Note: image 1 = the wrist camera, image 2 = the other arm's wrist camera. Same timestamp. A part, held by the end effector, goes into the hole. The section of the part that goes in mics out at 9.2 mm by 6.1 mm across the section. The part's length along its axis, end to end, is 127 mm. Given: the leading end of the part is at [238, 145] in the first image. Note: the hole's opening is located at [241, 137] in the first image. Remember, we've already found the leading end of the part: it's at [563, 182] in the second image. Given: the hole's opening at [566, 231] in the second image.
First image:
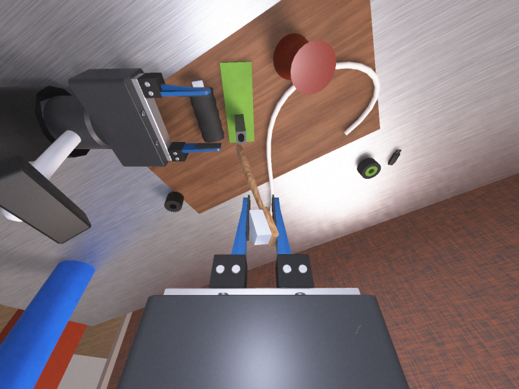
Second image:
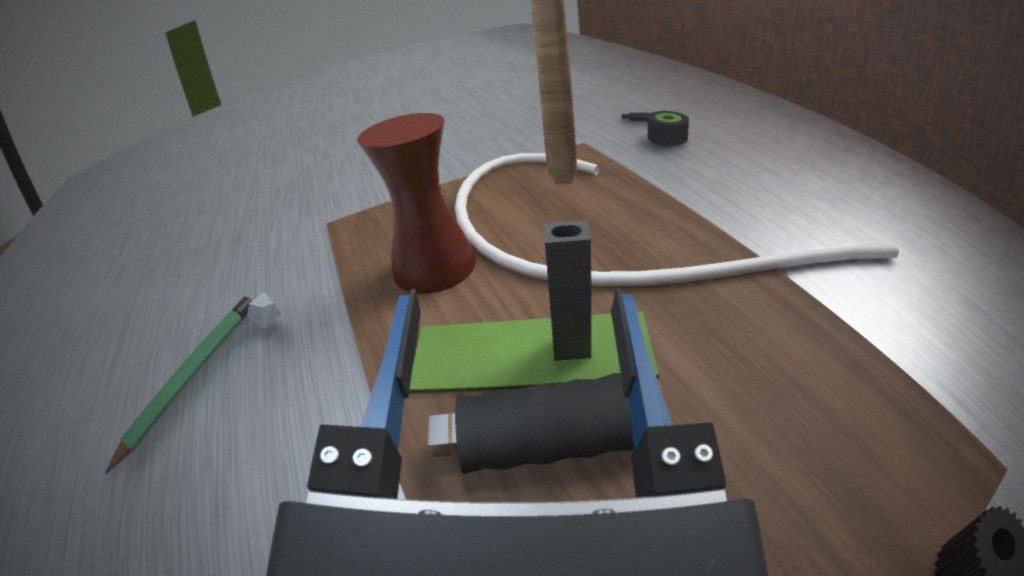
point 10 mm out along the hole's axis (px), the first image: [241, 141]
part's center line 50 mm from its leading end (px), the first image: [247, 171]
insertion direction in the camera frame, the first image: [-0.11, -0.65, 0.75]
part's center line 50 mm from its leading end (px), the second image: [548, 14]
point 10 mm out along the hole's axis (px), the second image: [564, 205]
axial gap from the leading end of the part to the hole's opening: 20.2 mm
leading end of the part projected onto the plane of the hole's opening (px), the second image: [566, 238]
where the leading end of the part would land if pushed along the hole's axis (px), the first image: [237, 137]
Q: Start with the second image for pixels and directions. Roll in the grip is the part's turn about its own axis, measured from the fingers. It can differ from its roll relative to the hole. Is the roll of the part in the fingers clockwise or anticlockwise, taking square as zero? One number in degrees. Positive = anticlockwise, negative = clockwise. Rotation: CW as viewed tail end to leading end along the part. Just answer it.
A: -13
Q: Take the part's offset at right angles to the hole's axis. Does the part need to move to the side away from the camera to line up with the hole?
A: Yes
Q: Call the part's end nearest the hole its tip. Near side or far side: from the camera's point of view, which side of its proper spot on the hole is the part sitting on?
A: Near side
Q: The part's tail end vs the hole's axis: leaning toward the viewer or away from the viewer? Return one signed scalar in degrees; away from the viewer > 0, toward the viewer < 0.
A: 8
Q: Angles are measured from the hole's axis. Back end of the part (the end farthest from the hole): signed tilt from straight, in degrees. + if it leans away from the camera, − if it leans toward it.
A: 8°
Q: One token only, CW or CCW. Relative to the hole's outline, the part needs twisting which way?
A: CCW
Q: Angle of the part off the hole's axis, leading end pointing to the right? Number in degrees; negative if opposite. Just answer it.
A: 0
